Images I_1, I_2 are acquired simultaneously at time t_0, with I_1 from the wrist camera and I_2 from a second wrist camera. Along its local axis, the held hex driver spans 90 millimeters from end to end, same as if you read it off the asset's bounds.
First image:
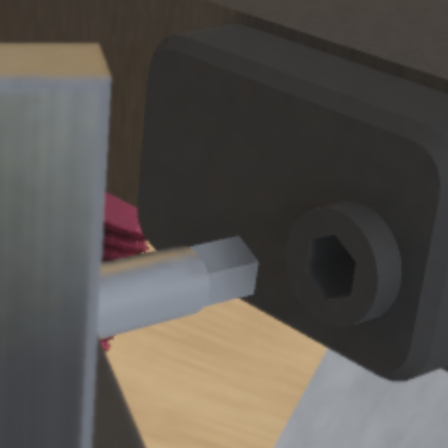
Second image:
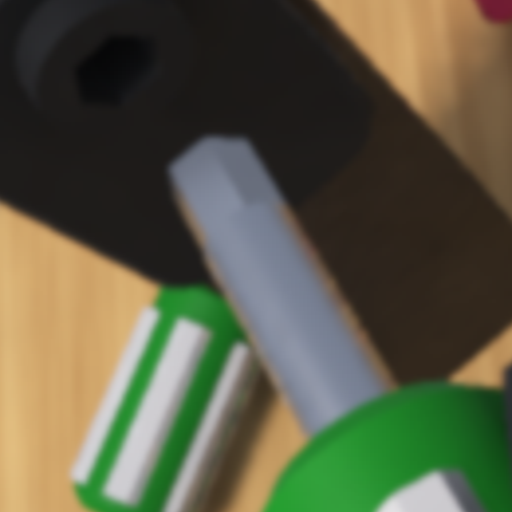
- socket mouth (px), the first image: [329, 267]
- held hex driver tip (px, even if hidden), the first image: [236, 267]
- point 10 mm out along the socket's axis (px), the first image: [275, 284]
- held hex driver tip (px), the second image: [208, 165]
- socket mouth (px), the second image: [118, 71]
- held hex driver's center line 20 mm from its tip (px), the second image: [294, 313]
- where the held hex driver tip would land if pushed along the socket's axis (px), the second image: [160, 99]
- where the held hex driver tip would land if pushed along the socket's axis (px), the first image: [292, 251]

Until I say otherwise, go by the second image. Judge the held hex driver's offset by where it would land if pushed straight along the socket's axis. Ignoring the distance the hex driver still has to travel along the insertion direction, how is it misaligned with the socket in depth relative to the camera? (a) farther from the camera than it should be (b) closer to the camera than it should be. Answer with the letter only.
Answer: a

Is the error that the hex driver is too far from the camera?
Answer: Yes

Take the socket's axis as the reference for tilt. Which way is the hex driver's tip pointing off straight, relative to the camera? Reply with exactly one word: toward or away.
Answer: away

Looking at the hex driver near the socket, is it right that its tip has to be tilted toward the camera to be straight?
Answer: Yes

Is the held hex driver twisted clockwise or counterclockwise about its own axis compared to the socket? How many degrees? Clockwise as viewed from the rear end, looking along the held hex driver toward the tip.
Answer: 2° counterclockwise

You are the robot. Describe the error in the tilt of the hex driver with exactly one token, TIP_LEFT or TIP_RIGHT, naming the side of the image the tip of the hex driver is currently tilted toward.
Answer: TIP_RIGHT

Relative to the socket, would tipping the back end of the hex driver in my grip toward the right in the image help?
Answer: Yes
